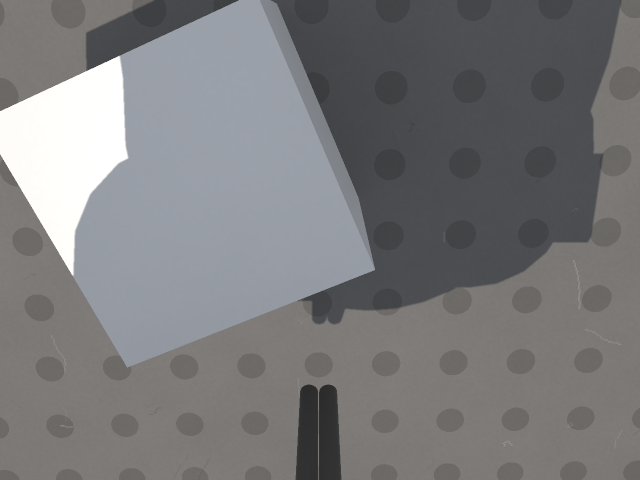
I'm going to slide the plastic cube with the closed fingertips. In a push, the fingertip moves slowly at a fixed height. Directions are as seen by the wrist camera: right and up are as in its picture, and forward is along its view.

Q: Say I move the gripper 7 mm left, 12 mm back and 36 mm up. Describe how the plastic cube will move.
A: It slides, and turns counterclockwise by about 20° (seen from above).

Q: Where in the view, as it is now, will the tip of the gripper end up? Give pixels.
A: [274, 212]
